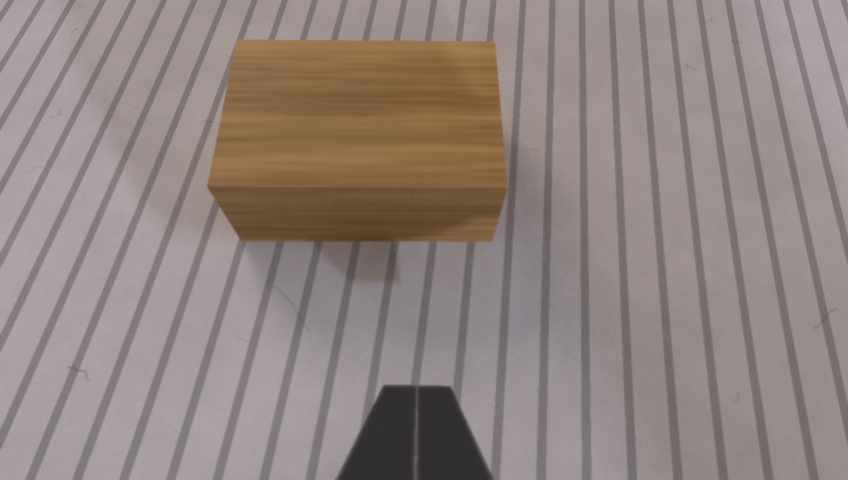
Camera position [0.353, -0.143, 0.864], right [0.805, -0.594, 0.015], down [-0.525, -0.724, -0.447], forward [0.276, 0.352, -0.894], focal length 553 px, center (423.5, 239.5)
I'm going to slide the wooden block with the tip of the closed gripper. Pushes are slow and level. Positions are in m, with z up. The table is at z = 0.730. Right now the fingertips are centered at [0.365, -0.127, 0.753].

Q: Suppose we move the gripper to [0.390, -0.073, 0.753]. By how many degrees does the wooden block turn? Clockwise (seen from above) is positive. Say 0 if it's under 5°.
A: 0

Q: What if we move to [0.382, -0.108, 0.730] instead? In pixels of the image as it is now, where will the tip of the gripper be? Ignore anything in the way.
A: [424, 318]

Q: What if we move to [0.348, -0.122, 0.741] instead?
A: [335, 440]

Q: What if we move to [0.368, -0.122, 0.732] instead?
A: [412, 395]
